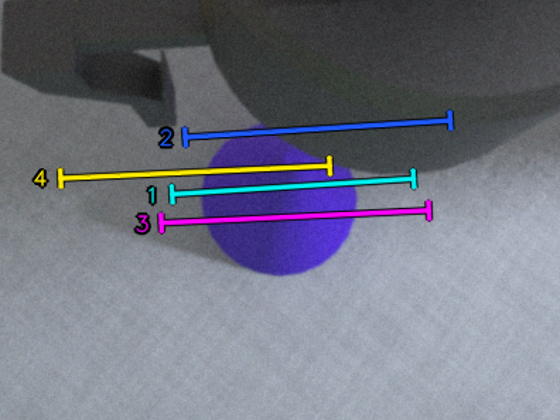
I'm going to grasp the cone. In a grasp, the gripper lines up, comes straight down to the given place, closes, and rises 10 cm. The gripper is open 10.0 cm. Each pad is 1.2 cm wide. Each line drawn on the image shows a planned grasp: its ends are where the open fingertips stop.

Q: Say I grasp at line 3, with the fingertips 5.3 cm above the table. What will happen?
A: A finger catches its edge, and pushes it aside.
